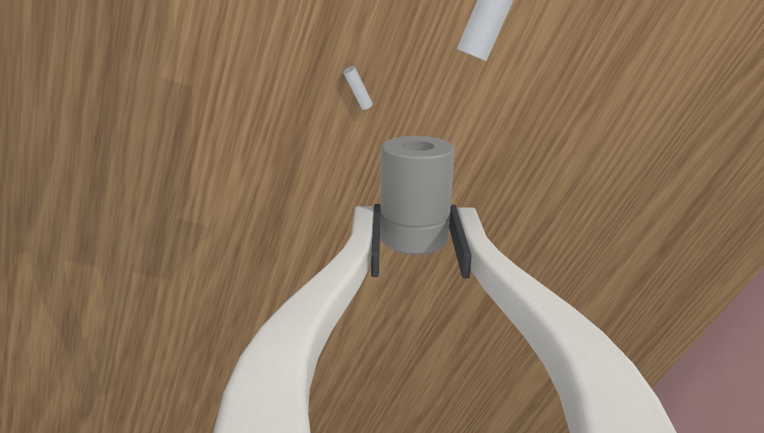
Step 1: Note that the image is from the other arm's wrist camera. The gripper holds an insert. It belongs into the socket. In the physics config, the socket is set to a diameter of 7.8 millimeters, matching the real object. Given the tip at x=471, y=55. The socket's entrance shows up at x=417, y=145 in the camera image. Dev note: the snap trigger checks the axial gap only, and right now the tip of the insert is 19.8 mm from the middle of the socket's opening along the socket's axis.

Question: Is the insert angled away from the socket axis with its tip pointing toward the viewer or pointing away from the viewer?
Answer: toward
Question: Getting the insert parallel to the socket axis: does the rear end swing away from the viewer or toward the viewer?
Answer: toward
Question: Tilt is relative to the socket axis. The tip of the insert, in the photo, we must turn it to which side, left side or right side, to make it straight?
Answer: right
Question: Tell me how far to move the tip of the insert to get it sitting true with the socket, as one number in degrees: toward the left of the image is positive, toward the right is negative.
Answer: -20°
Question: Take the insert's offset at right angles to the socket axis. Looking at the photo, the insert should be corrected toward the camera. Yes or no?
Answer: Yes
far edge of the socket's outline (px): x=418, y=140
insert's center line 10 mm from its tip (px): x=490, y=11
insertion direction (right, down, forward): [-0.01, 0.91, 0.42]
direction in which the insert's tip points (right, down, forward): [-0.37, 0.87, 0.31]
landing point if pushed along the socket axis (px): x=464, y=138
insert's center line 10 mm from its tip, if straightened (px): x=475, y=8
